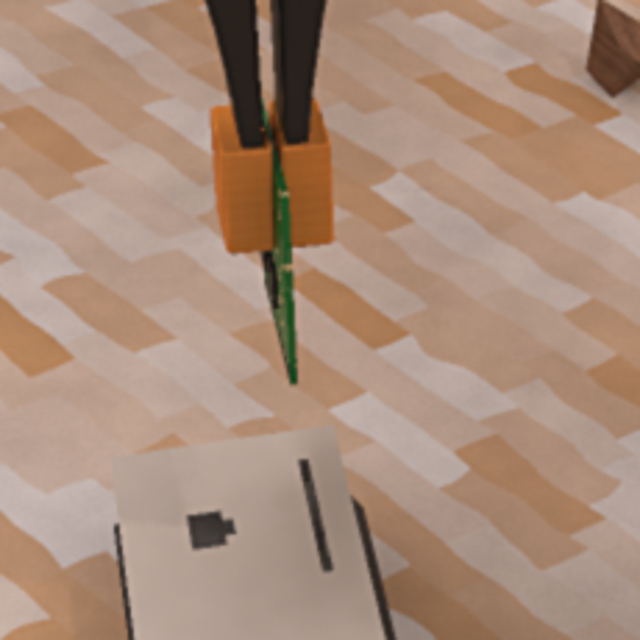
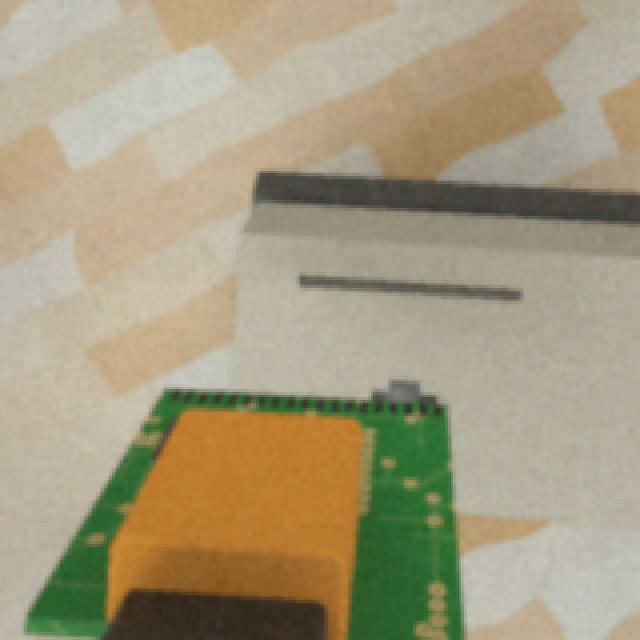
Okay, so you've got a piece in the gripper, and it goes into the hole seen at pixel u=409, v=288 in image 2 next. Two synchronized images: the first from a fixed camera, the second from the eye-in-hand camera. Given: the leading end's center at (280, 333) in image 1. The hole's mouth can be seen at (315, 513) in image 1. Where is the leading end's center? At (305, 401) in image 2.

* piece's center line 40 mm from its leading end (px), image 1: (272, 161)
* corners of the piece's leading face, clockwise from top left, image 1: (264, 283), (272, 283), (298, 385), (290, 386)
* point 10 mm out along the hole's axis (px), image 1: (311, 474)
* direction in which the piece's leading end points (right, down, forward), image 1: [-0.01, 0.84, 0.55]
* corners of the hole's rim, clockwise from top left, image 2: (298, 274), (522, 289), (521, 301), (298, 287)
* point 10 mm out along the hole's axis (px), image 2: (409, 312)
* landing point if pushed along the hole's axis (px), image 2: (331, 294)
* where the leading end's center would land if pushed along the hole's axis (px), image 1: (296, 476)
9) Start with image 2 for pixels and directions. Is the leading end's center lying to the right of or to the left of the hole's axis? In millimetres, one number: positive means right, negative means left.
-14
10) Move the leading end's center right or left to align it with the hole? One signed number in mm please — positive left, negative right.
-14
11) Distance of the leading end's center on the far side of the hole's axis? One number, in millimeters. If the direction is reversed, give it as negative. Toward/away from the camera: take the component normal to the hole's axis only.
3
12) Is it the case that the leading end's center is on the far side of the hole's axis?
yes
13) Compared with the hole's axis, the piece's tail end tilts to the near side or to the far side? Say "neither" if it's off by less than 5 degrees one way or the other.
neither
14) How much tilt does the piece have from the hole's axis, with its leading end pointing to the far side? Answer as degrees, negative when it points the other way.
3
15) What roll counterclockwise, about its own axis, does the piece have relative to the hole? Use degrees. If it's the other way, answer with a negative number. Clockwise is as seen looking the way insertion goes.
1
